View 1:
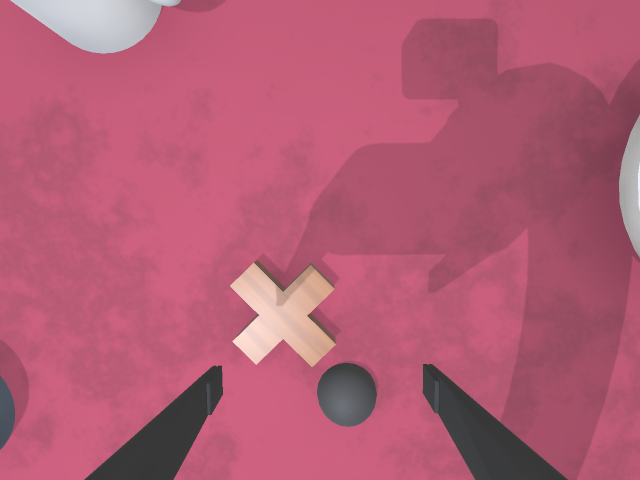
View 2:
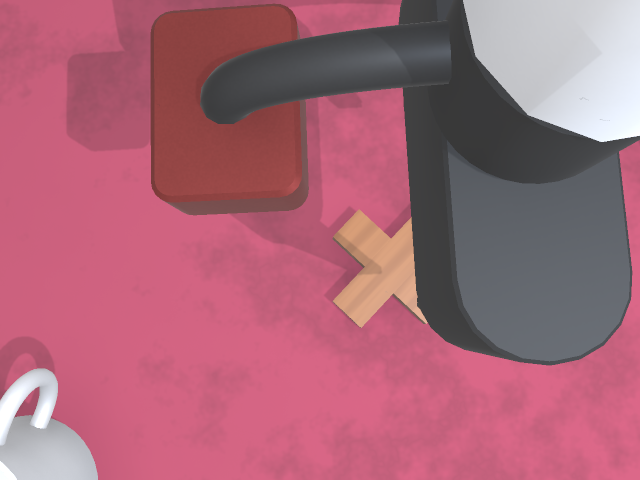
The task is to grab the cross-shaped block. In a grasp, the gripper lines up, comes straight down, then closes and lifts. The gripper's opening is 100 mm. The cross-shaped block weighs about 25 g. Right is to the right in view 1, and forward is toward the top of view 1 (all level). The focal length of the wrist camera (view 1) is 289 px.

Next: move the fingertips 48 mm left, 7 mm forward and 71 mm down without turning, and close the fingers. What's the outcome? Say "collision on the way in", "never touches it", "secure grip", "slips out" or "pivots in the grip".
secure grip

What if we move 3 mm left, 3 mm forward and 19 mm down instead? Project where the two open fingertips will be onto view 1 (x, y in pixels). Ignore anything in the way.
(228, 356) and (404, 355)

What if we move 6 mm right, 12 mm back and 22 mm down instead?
(246, 379) and (419, 378)
